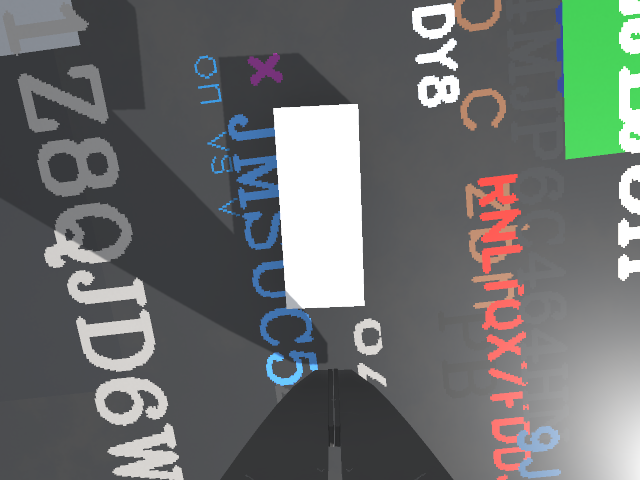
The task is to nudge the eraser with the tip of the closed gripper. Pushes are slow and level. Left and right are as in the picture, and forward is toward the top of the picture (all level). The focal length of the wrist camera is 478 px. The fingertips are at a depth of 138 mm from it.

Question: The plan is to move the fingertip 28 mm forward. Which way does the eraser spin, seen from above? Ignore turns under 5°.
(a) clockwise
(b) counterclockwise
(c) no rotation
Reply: c
